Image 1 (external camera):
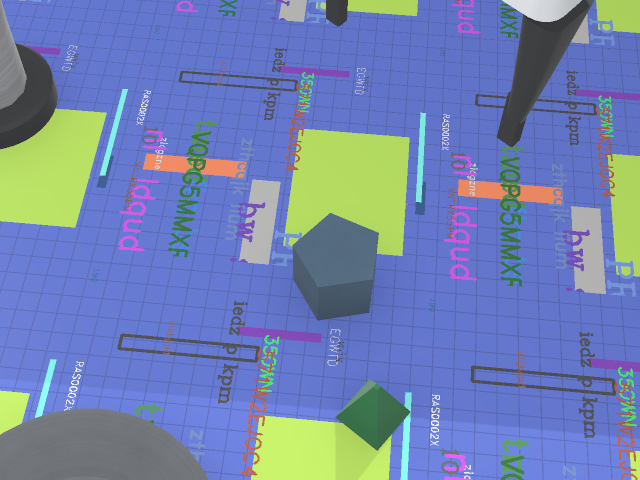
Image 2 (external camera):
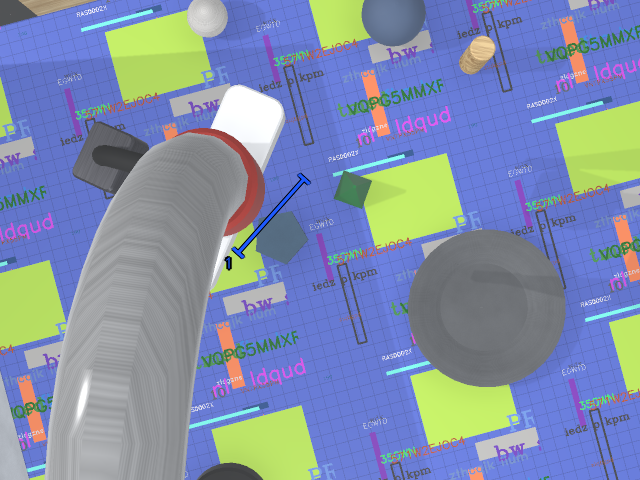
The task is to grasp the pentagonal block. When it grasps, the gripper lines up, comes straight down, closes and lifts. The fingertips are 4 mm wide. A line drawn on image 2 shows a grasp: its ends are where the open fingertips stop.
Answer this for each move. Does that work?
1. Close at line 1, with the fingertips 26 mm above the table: No
